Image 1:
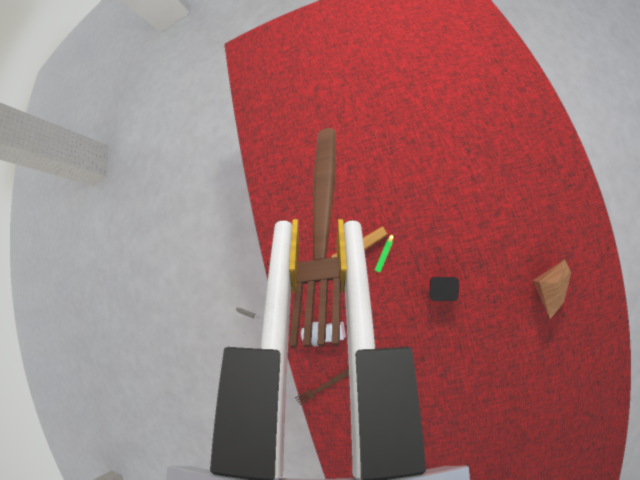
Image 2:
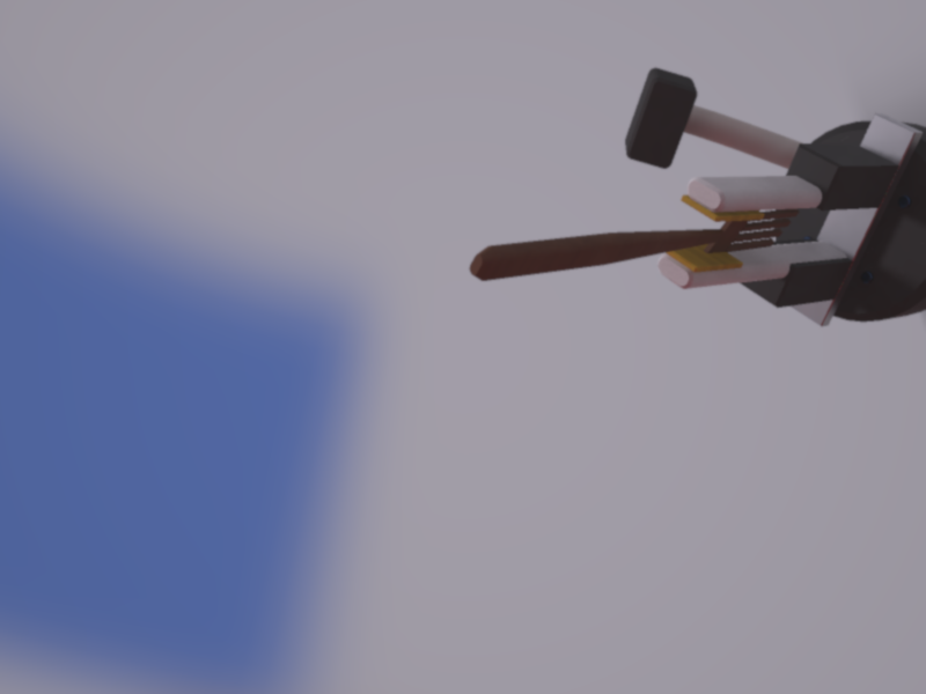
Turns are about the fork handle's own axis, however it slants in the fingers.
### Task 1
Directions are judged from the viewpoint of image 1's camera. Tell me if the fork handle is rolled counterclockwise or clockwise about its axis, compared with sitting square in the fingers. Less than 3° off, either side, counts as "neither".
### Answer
counterclockwise
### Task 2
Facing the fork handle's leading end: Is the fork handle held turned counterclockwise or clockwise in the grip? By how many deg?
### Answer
clockwise, 18°
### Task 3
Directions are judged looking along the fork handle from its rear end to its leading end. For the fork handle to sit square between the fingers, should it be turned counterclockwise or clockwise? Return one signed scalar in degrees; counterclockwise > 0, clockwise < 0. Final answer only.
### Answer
-18
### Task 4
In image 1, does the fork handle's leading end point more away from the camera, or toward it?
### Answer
away
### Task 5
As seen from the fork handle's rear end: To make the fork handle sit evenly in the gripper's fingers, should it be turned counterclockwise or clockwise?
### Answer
clockwise
